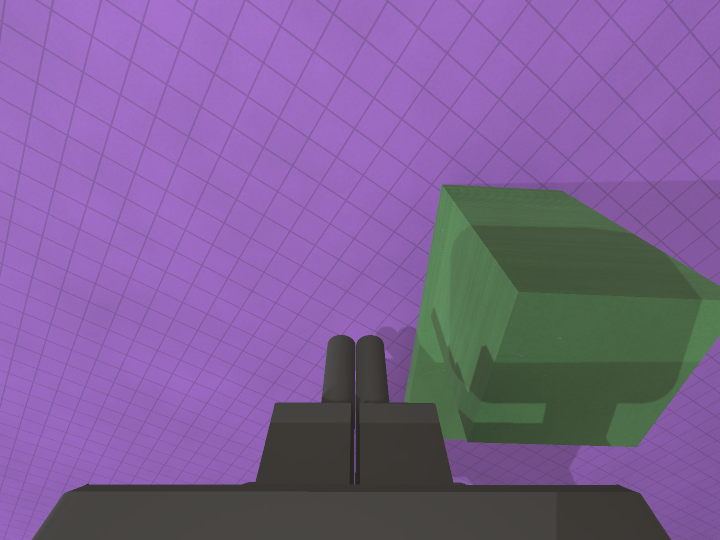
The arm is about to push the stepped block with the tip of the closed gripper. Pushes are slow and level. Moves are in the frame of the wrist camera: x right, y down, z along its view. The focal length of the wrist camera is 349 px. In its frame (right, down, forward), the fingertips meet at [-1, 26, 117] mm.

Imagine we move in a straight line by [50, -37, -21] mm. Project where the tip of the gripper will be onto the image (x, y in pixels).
[536, 230]

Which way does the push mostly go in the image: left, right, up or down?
right

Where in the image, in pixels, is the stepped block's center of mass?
[504, 316]

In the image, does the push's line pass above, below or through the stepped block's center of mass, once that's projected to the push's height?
Above it

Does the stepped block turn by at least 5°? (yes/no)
yes

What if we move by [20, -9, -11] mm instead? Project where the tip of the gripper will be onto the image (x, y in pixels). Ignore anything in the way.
[421, 324]

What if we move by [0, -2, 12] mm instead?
[356, 334]

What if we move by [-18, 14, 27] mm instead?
[313, 366]
